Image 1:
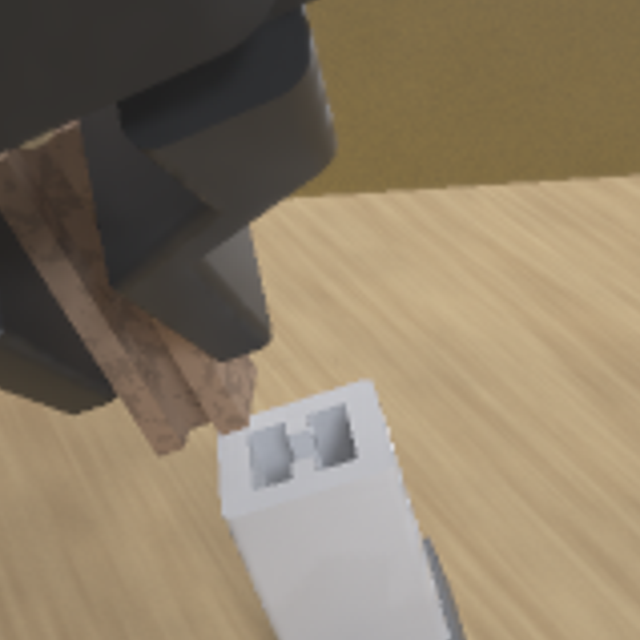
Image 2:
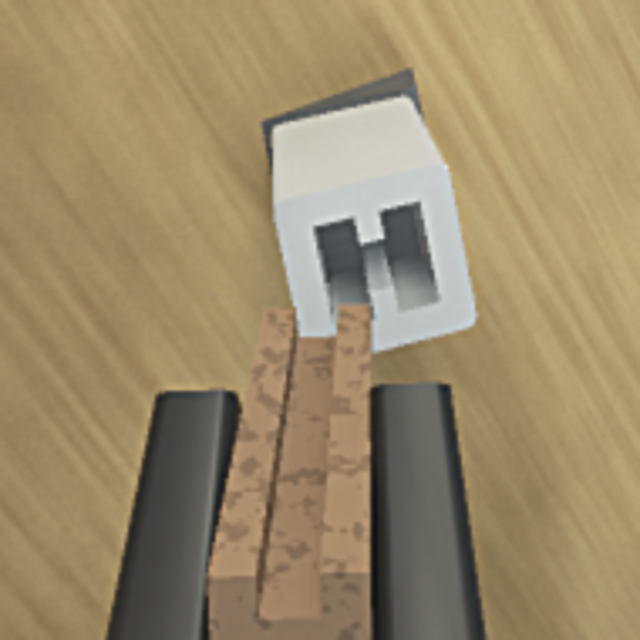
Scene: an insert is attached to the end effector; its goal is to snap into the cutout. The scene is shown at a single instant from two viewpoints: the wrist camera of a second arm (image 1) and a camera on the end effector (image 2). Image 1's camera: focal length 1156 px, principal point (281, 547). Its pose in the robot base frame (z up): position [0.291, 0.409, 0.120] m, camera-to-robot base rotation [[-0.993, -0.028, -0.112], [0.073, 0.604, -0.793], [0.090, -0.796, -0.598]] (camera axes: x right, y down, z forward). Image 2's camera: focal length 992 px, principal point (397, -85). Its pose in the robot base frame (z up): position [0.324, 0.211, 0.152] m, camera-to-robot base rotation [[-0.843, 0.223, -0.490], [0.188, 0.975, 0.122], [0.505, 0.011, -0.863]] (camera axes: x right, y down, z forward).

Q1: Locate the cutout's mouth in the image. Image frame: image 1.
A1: (300, 445)

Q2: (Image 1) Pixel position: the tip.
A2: (208, 413)

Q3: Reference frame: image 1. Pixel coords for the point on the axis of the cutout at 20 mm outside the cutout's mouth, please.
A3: (254, 322)

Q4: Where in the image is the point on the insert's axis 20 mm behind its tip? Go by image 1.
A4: (134, 287)

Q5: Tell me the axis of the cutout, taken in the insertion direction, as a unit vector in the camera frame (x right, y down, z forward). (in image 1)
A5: [0.31, 0.74, 0.59]

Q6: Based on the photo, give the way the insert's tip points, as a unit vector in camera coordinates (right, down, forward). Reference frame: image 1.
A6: [0.41, 0.70, 0.58]

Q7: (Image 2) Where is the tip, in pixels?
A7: (319, 355)

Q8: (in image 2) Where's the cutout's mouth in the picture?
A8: (377, 265)

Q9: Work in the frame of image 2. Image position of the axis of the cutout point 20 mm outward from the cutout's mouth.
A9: (396, 342)

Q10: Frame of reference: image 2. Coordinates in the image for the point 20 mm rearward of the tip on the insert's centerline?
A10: (308, 465)

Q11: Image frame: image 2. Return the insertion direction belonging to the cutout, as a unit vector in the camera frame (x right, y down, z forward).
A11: [-0.13, -0.10, 0.99]

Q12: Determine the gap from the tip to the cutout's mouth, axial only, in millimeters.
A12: 11.6

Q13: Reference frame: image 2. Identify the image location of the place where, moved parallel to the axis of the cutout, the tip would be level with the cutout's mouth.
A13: (314, 309)

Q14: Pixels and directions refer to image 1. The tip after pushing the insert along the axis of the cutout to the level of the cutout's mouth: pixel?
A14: (237, 481)

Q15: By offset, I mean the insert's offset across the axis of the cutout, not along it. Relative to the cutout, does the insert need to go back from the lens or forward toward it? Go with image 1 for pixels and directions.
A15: Back from the lens, 2.6 mm.

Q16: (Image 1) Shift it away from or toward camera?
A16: Away

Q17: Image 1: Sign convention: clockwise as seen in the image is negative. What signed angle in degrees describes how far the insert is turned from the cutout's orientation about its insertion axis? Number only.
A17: -9.6

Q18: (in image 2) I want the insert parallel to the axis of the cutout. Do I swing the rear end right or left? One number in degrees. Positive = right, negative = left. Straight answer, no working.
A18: 6.6

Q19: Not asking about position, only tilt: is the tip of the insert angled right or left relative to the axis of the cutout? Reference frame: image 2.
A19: Right

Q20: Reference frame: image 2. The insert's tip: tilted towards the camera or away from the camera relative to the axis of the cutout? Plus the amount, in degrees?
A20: 0.7° towards
